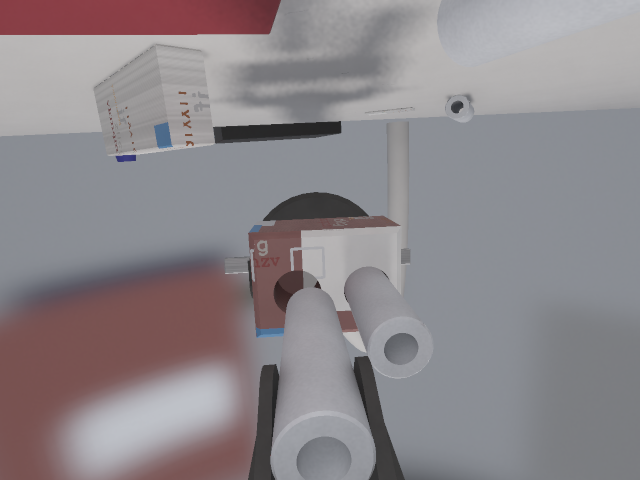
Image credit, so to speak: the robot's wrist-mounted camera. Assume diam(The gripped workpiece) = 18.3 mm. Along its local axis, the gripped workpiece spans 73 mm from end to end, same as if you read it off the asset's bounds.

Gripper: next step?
Tilt the gripped workpiece's tail end 2° to the far side, pivoting on its tip. Shift the gripped workpiece 4.8 mm left and 3.4 mm to the near side. Then guide it straight in.
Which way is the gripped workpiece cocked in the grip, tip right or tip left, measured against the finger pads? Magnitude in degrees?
0°
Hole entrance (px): (297, 293)
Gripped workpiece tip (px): (310, 311)
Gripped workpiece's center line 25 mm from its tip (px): (313, 339)
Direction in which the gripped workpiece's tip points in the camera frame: [-0.06, -0.16, 0.99]
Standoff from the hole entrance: 10.5 mm
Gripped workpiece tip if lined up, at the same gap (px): (297, 303)
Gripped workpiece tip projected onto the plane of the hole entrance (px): (309, 300)
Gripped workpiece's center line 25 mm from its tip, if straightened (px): (313, 343)
